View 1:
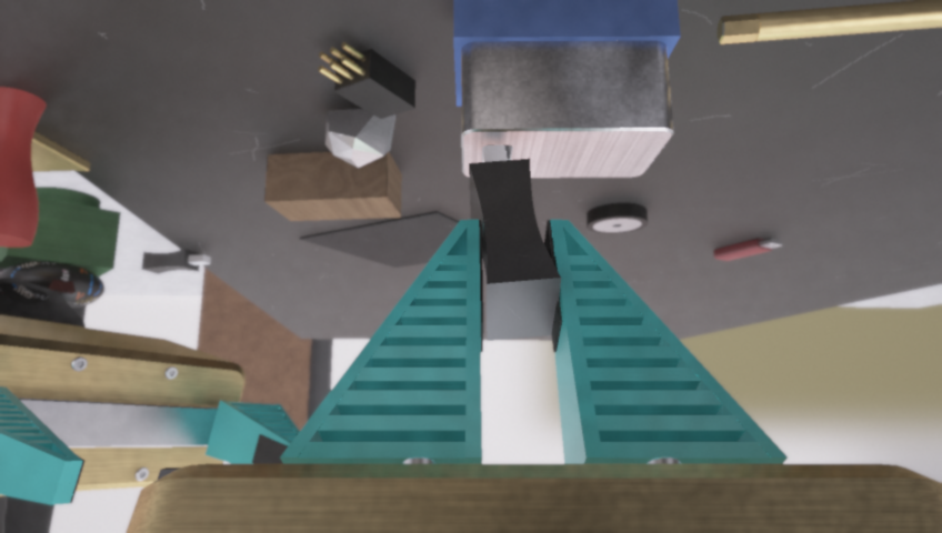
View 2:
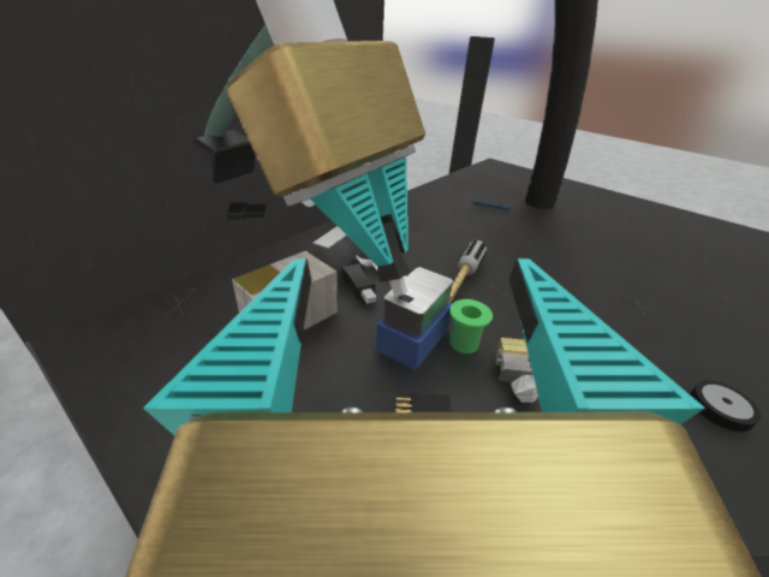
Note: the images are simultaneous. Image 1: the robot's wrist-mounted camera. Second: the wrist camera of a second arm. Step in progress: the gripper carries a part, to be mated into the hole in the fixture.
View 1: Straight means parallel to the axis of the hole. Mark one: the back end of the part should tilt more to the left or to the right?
left
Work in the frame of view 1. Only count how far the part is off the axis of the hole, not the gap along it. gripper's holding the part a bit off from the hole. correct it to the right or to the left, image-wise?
to the right
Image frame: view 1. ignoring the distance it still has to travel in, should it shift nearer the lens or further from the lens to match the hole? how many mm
further from the lens, 3.4 mm
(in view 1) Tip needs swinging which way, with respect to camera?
Toward the camera.
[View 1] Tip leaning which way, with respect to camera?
Away from the camera.
